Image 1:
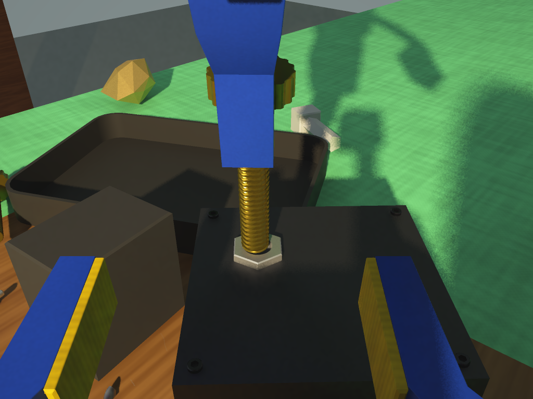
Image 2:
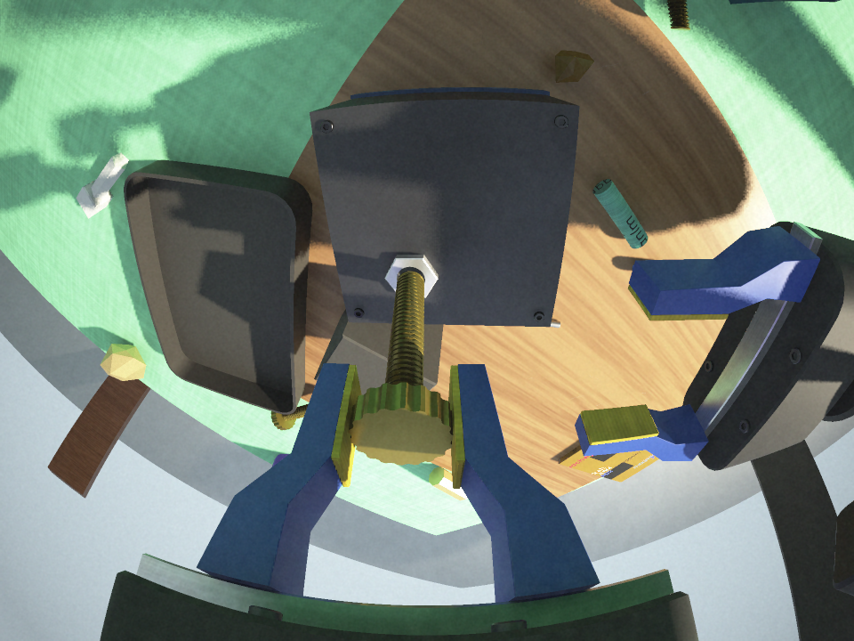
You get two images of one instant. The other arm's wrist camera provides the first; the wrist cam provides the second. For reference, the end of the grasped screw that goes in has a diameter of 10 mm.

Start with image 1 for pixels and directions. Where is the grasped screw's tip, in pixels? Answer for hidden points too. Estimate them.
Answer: [255, 244]
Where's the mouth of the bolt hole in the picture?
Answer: [257, 245]
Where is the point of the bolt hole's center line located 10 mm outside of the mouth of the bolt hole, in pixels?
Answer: [257, 222]
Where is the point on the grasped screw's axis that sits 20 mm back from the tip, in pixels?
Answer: [254, 200]
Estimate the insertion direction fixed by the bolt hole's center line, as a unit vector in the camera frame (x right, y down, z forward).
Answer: [0.00, 0.84, 0.55]
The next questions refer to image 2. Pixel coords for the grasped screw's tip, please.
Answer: [410, 282]
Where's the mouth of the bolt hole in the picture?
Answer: [410, 279]
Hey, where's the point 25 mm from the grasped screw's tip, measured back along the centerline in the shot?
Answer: [407, 326]
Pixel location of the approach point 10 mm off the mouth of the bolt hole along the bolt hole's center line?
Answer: [406, 295]
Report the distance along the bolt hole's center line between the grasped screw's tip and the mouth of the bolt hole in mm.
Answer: 1 mm
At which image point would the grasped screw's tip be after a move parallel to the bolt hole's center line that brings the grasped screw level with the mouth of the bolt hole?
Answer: [410, 281]
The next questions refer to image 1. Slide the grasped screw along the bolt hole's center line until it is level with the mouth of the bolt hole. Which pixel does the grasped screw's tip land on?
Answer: [255, 245]
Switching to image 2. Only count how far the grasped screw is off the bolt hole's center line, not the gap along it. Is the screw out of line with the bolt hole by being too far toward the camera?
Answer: No
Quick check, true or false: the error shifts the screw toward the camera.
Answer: False
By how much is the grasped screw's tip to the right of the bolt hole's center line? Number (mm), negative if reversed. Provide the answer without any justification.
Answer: 0
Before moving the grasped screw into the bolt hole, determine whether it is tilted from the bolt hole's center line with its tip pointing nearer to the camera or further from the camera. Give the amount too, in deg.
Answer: 1 deg further
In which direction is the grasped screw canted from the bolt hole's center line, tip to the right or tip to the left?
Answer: left
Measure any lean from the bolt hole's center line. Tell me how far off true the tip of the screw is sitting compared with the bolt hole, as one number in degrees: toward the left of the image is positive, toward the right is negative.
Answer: 6°
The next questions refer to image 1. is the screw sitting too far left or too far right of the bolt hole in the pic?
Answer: too far left
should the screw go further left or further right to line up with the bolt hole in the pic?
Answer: further right
